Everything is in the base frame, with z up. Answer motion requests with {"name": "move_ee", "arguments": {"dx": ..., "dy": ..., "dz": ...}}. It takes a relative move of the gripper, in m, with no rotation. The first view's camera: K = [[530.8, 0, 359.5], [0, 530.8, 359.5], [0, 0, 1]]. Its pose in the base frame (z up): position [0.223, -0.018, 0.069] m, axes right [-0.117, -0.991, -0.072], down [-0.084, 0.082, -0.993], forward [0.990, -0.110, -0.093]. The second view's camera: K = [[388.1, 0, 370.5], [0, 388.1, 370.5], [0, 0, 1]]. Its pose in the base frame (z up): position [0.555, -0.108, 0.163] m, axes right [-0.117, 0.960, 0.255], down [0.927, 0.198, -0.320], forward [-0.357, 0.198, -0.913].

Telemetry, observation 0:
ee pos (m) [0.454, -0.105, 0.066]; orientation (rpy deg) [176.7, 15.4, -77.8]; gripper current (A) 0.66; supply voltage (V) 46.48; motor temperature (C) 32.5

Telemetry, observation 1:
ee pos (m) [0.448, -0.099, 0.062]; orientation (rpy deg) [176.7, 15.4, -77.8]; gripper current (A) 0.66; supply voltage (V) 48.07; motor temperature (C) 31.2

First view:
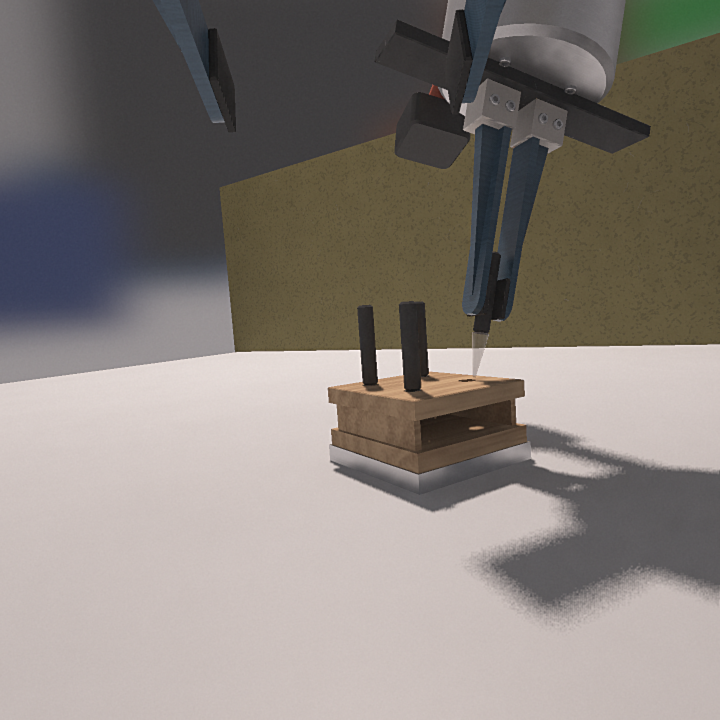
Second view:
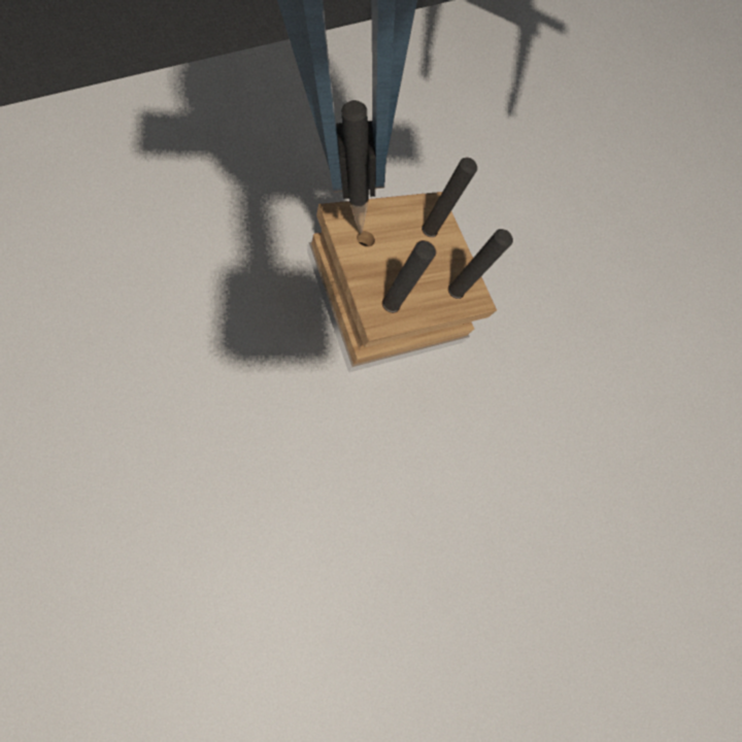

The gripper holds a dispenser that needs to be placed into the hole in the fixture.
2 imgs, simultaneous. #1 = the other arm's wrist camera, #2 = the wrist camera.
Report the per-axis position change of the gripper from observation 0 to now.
[-0.006, 0.006, -0.004]
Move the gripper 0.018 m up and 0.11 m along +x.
{"name": "move_ee", "arguments": {"dx": 0.110, "dy": 0.000, "dz": 0.018}}
